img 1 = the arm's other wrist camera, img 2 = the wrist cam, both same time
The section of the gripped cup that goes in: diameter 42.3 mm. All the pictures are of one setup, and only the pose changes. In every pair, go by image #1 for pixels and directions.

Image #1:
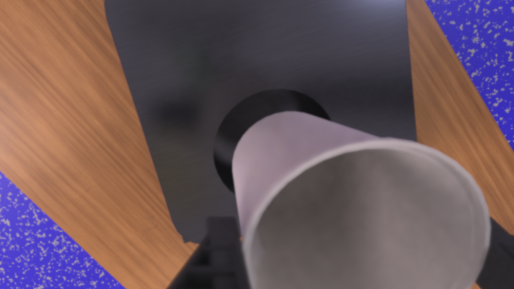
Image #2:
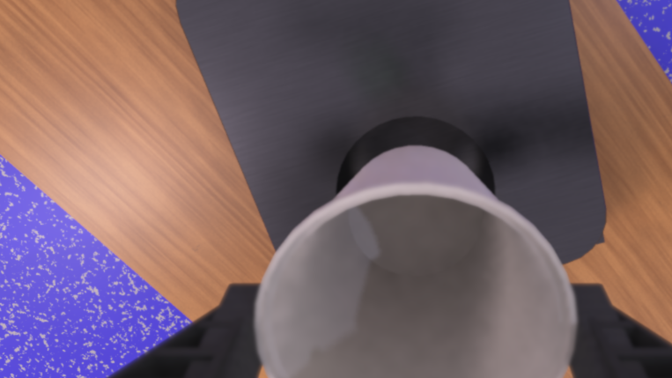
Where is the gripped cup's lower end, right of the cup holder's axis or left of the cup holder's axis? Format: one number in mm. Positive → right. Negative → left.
0.0

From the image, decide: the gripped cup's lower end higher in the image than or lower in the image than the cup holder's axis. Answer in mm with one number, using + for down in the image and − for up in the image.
0.0

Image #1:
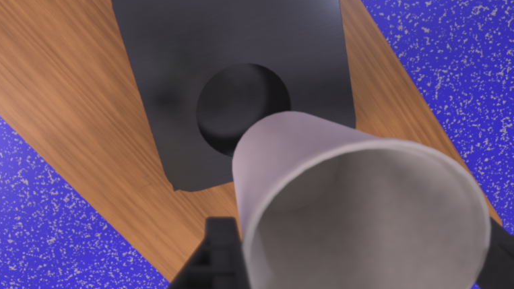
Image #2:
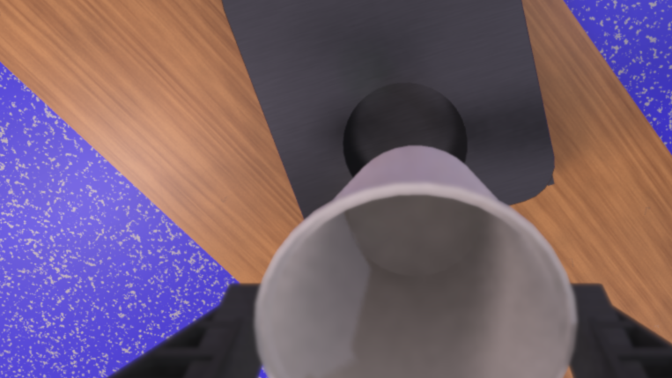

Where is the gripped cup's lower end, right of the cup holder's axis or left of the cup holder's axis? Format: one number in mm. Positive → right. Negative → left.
2.3

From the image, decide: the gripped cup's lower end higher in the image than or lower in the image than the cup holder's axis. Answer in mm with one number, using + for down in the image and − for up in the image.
7.2

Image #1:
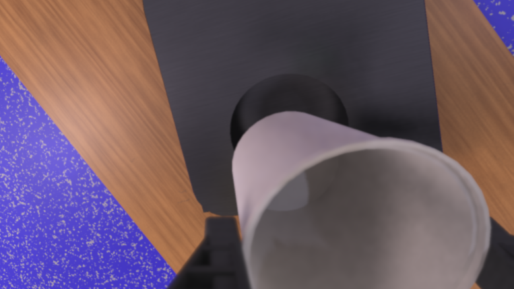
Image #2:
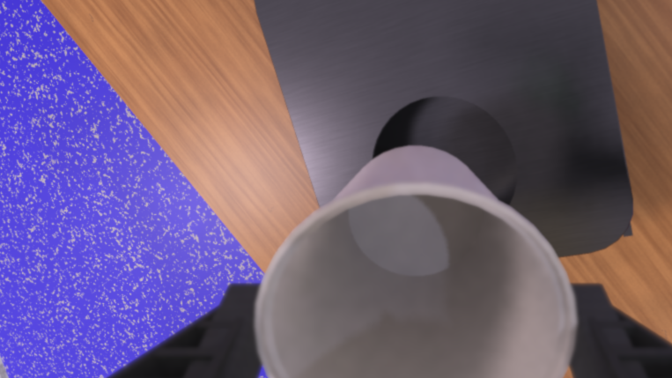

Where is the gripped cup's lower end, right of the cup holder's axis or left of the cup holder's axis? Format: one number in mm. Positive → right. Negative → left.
0.0

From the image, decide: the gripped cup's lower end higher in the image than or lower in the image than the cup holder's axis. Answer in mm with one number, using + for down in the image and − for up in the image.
5.4
